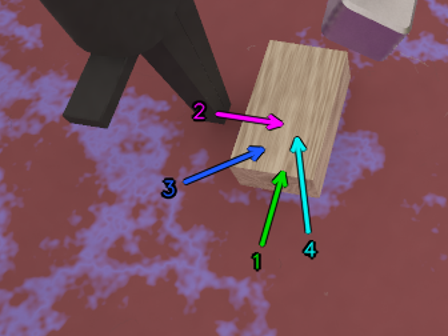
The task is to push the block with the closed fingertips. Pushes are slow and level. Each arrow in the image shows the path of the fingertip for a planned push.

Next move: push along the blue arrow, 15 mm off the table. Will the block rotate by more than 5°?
Yes.
